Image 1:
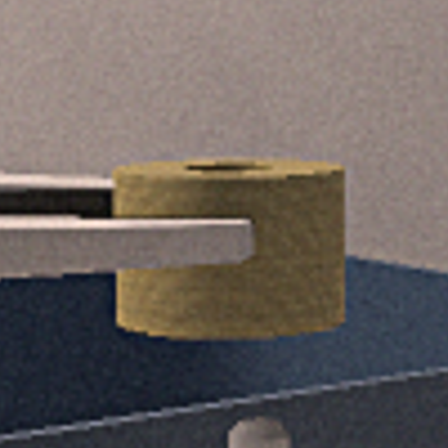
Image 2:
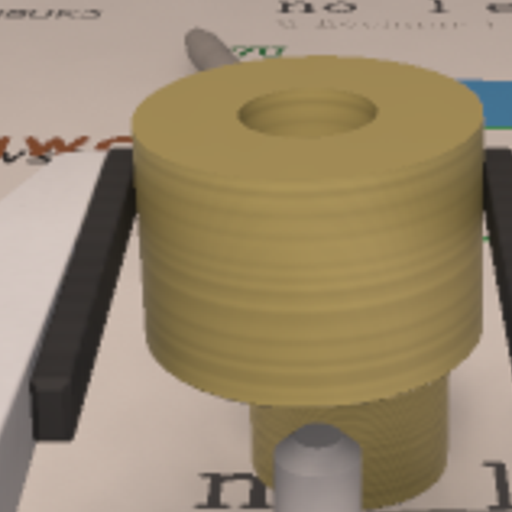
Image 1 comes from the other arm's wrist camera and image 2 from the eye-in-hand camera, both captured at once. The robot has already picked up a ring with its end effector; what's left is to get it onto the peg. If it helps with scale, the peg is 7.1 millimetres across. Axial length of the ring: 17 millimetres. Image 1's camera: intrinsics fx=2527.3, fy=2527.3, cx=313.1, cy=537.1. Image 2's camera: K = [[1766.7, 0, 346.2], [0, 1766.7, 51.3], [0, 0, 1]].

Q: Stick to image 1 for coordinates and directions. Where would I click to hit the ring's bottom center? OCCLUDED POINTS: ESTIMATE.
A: (231, 322)

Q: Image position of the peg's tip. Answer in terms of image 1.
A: (258, 420)

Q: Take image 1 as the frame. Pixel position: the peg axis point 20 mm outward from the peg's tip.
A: (255, 245)

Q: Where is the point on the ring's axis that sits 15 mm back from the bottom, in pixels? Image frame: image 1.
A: (228, 188)

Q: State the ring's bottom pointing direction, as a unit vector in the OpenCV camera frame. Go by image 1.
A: [0.01, 0.97, 0.22]

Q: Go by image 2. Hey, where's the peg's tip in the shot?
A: (317, 435)

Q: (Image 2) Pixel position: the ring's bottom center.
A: (314, 324)

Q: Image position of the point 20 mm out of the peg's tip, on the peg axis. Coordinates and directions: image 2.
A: (316, 204)

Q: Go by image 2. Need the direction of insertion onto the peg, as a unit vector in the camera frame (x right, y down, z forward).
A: [0.00, 0.95, 0.32]

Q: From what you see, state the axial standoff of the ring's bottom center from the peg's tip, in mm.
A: 11.3 mm

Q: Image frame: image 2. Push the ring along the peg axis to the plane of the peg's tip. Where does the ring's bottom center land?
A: (315, 454)

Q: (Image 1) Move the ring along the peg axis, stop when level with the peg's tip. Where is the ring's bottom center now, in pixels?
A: (232, 420)

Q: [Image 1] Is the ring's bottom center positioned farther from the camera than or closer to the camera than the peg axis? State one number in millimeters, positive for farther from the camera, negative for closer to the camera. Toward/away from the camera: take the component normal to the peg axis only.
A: 0.2

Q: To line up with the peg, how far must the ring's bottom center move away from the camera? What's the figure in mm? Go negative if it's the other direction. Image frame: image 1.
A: -0.2

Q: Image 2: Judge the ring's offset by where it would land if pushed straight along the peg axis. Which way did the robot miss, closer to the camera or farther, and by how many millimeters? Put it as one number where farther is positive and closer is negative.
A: -2.9 mm

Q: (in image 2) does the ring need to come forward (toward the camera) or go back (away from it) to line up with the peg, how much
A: back, 2.9 mm
